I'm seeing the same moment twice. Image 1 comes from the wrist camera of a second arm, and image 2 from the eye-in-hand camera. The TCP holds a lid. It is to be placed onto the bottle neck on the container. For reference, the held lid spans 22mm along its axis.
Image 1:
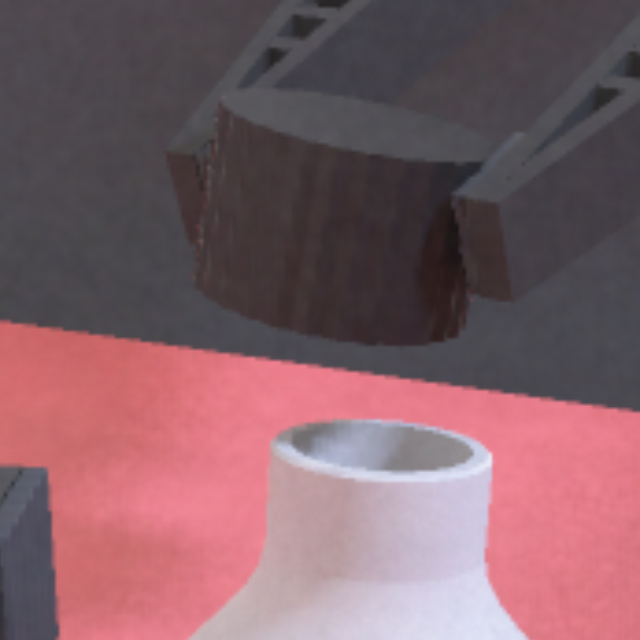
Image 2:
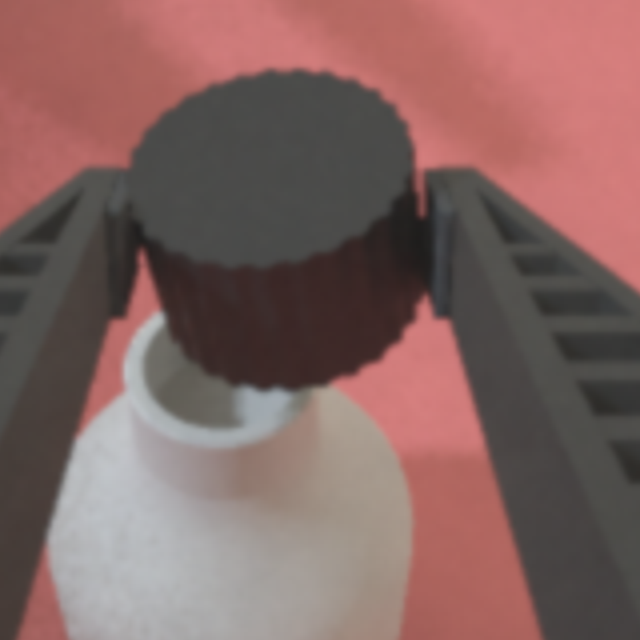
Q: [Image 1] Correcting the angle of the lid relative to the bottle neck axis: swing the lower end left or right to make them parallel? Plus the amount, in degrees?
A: 7 degrees right
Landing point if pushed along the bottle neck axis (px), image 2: (292, 367)
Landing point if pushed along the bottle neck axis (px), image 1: (321, 430)
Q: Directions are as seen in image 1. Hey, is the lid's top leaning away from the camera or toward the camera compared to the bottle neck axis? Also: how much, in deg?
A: 4 degrees toward
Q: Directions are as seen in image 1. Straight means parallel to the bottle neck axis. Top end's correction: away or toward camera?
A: away
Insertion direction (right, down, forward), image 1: [-0.07, 0.95, 0.29]
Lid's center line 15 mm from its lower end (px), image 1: (350, 180)
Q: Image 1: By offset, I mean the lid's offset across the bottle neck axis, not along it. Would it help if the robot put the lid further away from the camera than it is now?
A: No
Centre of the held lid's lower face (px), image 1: (329, 300)
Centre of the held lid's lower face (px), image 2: (293, 285)
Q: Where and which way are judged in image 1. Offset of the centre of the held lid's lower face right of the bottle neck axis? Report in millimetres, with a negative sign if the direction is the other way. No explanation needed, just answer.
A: -8
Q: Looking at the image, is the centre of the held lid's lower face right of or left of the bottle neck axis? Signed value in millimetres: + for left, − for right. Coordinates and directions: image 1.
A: 8
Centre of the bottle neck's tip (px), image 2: (222, 362)
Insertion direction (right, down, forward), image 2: [0.00, 0.72, 0.69]
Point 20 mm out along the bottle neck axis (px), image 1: (393, 284)
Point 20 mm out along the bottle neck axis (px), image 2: (217, 262)
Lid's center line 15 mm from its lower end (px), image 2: (276, 201)
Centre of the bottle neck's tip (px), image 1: (382, 446)
